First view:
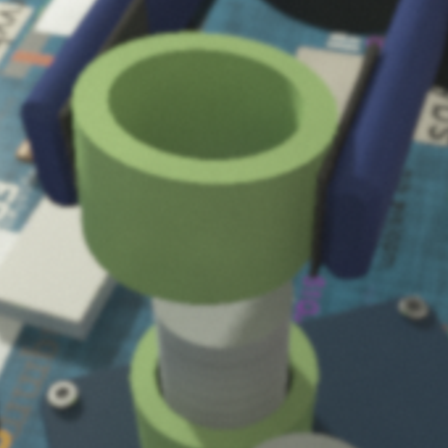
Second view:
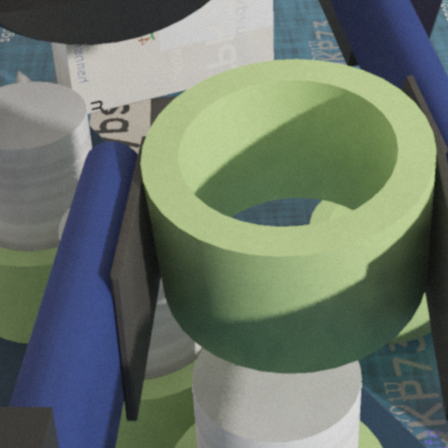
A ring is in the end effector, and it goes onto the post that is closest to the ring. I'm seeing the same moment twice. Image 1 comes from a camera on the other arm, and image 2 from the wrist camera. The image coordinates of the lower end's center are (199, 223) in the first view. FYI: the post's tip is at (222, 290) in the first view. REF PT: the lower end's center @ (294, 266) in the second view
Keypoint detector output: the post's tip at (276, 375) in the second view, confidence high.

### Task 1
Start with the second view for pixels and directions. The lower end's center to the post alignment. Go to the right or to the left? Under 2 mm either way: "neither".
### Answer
Left

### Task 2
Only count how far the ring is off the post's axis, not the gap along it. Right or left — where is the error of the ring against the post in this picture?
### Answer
Right
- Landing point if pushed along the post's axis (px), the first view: (202, 298)
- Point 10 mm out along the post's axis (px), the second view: (276, 325)

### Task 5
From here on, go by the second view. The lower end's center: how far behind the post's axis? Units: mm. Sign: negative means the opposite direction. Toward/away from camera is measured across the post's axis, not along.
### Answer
+2.9
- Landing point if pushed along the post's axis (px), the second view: (294, 360)
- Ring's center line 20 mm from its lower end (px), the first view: (206, 113)
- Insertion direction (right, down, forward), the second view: [0.00, 0.81, 0.59]

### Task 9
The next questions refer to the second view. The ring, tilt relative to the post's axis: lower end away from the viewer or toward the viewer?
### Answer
Away

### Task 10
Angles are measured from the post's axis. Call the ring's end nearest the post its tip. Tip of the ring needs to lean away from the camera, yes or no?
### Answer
No
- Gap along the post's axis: 18.4 mm
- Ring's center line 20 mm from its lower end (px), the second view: (288, 159)

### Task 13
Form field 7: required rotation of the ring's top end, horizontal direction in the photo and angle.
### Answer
Right, 2°
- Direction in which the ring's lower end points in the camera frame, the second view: [0.04, 0.74, 0.68]
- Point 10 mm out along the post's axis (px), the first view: (222, 251)

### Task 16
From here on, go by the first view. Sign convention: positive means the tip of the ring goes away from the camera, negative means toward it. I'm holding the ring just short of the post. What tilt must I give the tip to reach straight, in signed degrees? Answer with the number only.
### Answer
5

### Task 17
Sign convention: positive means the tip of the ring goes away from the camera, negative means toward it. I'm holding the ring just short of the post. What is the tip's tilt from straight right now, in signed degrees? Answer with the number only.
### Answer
-5
